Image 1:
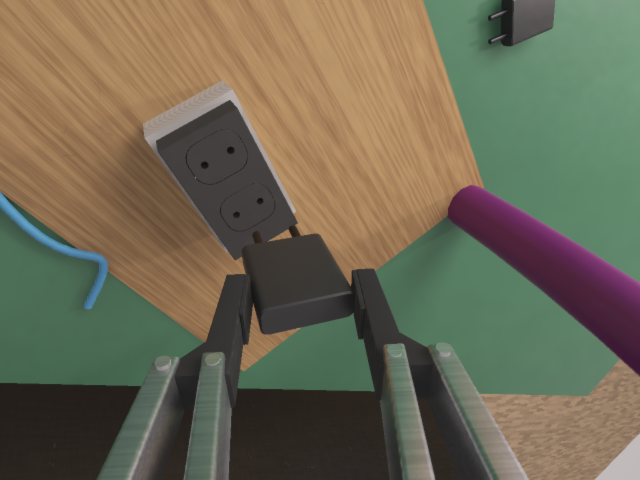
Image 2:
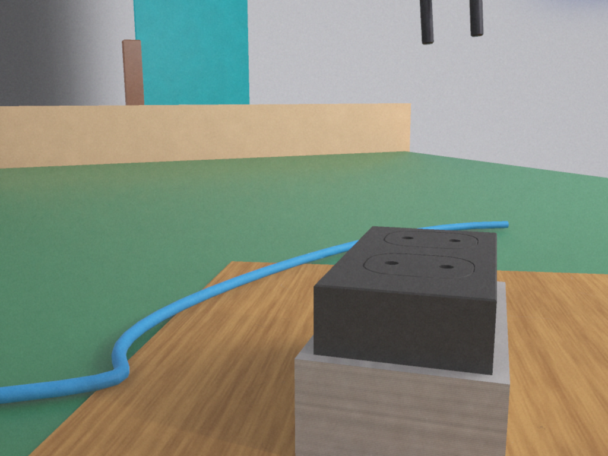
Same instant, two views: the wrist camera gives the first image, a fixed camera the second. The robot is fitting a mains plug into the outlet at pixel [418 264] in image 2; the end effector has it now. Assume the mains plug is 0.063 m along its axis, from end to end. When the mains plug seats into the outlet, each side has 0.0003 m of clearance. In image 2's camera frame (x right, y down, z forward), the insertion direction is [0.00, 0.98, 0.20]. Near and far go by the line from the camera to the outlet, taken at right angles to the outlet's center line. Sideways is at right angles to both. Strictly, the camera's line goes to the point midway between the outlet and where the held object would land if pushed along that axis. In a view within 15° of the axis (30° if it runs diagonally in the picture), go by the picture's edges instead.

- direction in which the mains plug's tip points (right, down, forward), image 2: [0.08, 0.98, 0.17]
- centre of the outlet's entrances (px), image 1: (248, 208)

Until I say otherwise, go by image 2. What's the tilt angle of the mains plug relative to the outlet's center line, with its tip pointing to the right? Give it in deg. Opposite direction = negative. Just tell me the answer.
4.8
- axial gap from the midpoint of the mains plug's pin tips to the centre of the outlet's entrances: 77 mm
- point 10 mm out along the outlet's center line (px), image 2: (419, 236)
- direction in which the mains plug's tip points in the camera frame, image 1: [-0.28, -0.51, 0.81]
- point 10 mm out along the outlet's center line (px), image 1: (251, 214)

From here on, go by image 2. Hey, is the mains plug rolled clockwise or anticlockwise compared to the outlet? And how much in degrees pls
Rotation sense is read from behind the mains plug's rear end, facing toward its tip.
clockwise, 22.1°

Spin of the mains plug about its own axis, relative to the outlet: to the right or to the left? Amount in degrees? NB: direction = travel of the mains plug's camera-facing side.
left, 22.1°
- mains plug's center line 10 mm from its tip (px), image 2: (450, 11)
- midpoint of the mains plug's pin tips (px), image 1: (274, 231)
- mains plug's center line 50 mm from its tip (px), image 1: (300, 293)
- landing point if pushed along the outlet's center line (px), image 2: (443, 250)

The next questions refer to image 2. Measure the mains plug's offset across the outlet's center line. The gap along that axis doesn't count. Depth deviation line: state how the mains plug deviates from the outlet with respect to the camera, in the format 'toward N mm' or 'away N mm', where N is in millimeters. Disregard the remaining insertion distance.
away 23 mm

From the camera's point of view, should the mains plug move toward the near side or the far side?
Toward the near side.
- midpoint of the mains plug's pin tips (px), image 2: (451, 40)
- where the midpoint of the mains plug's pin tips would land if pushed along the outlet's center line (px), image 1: (240, 176)

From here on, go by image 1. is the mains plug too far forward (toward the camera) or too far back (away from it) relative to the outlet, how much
too far forward, 24 mm

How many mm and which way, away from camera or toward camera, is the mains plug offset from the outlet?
24 mm toward the camera.
